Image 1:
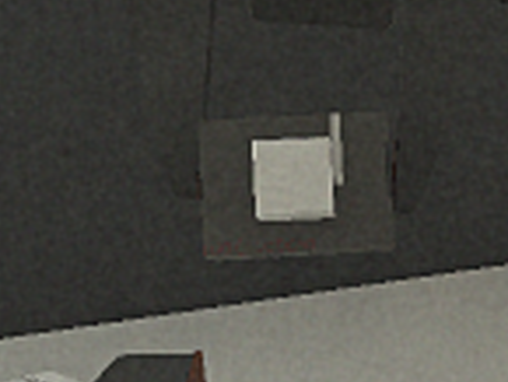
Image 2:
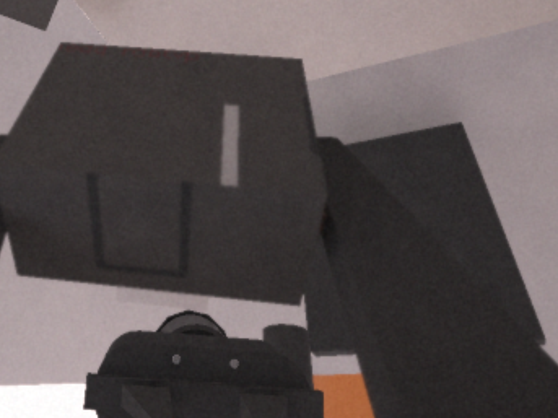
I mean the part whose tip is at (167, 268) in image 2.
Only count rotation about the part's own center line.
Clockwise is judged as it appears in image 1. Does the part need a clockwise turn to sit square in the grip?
Yes

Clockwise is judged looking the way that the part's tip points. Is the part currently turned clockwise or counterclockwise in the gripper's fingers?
Clockwise
